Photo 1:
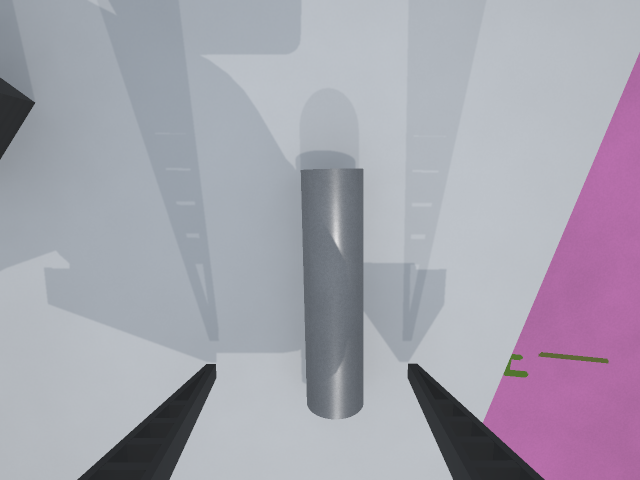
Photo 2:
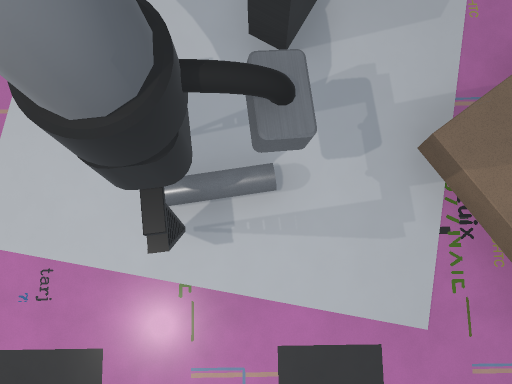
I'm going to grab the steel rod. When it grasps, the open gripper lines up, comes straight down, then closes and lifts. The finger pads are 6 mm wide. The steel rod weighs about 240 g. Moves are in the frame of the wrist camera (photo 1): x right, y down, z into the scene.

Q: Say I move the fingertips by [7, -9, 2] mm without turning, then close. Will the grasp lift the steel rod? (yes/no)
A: yes

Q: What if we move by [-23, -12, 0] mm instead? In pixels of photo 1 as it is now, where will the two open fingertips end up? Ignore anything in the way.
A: [154, 337] and [346, 337]

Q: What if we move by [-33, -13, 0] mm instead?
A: [128, 336] and [321, 336]

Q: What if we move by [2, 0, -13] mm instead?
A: [212, 384] and [423, 383]

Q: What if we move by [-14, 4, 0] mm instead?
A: [179, 382] and [370, 382]
